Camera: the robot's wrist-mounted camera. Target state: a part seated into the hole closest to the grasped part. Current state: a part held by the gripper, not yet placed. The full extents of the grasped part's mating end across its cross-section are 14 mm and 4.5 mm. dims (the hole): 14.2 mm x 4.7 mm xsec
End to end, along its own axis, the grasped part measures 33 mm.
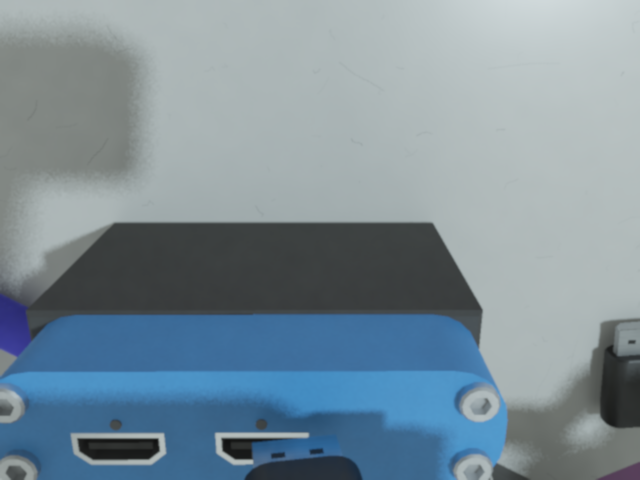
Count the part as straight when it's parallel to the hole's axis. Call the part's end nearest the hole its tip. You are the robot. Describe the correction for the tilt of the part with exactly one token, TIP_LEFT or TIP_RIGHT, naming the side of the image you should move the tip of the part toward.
TIP_RIGHT

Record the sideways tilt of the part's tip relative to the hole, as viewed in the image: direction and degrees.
Left, 9°

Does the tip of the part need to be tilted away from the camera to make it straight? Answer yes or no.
no

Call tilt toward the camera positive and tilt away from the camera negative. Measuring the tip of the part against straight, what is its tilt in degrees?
-4°

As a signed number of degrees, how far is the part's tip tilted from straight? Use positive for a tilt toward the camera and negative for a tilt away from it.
-4°

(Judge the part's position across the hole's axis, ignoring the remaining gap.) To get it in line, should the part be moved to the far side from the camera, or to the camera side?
To the far side from the camera, 3.8 mm.

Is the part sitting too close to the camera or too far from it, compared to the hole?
Too close

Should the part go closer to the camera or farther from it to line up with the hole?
Farther

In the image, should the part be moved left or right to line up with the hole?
Left

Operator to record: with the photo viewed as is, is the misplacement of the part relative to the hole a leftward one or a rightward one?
Rightward

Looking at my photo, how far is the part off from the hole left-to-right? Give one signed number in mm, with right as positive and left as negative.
+5.4 mm
